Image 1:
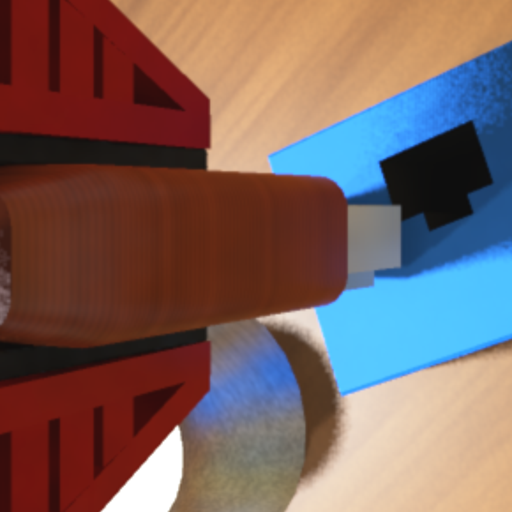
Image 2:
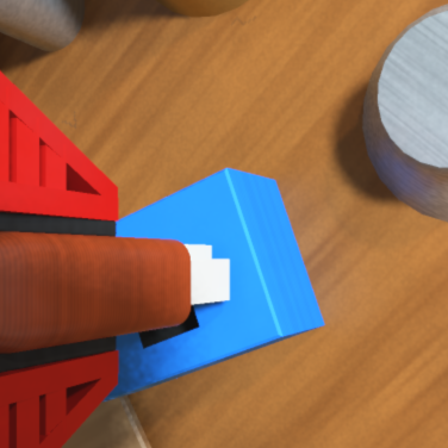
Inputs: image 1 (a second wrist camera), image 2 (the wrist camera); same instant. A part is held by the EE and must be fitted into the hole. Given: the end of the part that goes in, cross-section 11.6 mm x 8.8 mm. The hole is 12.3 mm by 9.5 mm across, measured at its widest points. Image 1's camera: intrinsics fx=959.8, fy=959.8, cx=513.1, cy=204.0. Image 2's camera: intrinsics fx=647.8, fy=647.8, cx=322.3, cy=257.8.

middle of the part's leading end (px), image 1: [355, 235]
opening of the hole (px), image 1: [434, 172]
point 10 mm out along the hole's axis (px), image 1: [388, 168]
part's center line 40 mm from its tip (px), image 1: [57, 252]
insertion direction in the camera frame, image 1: [0.38, 0.00, 0.92]
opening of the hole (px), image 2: [164, 317]
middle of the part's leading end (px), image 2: [199, 278]
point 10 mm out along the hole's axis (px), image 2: [127, 323]
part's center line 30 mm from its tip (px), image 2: [62, 286]
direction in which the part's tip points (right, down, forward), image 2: [0.38, 0.00, 0.93]
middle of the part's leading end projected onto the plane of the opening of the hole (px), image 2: [207, 278]
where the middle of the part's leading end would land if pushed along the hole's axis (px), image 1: [366, 234]
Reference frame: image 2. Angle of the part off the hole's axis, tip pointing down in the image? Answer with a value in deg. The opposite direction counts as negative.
0
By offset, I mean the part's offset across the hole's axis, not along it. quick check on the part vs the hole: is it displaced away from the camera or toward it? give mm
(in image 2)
toward the camera, 9.2 mm
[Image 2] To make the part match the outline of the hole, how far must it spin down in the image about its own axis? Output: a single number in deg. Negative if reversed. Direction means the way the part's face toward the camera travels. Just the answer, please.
-20
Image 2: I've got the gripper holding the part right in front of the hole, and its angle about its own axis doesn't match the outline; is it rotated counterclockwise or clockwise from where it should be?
It's rotated 20° clockwise from where it should be.
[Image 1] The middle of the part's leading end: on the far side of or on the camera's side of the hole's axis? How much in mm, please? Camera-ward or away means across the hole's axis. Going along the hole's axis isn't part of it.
far side, 8.4 mm
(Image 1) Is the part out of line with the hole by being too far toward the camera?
No
